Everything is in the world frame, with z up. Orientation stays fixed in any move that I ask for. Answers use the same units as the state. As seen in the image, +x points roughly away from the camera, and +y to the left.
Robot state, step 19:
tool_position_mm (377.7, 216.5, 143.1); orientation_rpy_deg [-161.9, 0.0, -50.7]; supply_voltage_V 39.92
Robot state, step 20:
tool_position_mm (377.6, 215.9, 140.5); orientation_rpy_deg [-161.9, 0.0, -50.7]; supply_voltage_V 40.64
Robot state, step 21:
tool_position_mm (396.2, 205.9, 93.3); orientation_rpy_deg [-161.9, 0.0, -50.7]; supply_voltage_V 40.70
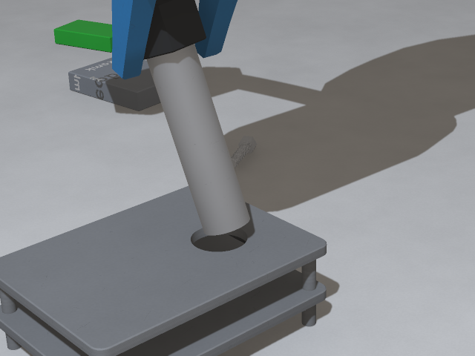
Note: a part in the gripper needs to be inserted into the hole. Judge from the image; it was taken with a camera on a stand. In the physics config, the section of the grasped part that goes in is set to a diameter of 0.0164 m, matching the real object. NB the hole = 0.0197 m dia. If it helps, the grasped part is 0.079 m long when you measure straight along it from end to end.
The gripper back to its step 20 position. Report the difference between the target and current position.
(-18.6, 10.0, 47.2)
